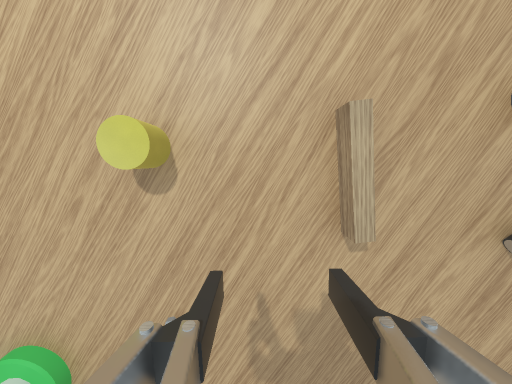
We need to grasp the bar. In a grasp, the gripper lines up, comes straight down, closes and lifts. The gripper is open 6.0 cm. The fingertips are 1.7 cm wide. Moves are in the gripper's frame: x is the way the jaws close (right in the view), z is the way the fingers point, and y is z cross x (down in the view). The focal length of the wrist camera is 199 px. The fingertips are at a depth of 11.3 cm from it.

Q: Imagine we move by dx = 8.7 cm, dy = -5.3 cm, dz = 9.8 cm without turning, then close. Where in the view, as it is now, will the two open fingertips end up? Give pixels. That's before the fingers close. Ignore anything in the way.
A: [321, 175] and [380, 174]

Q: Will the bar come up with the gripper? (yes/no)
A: yes

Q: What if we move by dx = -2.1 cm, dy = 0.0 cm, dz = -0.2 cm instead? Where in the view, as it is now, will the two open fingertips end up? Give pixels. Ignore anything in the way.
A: [185, 287] and [292, 285]

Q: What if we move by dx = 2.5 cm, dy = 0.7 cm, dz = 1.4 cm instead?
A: [265, 280] and [359, 278]

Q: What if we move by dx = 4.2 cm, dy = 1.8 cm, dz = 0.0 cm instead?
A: [296, 310] and [399, 308]

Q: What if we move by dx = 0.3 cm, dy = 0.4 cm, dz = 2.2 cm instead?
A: [232, 270] and [320, 269]

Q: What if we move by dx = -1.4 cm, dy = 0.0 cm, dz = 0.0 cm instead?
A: [199, 284] and [304, 282]

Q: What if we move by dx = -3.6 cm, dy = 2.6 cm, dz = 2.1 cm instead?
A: [177, 302] and [264, 300]

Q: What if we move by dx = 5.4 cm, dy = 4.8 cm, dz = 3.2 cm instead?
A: [303, 315] and [381, 313]

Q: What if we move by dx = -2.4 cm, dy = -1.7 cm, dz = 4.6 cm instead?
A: [201, 229] and [277, 227]
